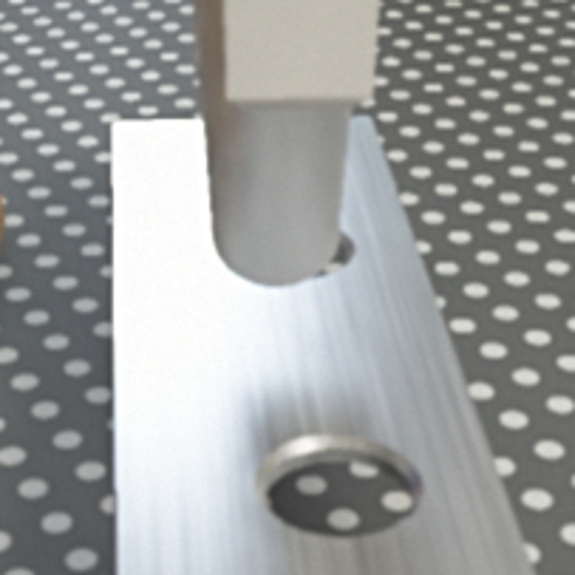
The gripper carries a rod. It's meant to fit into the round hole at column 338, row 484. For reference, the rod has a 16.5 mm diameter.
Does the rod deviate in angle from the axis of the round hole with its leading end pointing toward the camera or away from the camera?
away
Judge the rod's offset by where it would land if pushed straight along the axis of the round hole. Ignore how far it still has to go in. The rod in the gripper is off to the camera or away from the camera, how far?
Away from the camera, 38.3 mm.
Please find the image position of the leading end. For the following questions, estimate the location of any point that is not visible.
(274, 235)
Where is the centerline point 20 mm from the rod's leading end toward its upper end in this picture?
(275, 139)
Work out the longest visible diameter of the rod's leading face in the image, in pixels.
113 px
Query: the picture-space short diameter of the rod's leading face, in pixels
99 px
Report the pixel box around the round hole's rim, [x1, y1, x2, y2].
[263, 440, 414, 531]
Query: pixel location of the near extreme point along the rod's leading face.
(271, 285)
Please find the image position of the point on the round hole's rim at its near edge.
(338, 531)
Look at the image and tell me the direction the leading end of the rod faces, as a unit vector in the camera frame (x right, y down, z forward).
[0.01, 0.28, 0.96]
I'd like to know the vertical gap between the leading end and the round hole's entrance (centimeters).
1.03 cm
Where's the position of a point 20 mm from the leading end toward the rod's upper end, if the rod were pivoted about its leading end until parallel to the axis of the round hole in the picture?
(276, 76)
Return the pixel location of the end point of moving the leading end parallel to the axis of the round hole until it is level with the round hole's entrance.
(273, 307)
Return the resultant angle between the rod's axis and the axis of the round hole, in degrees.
31.8 degrees
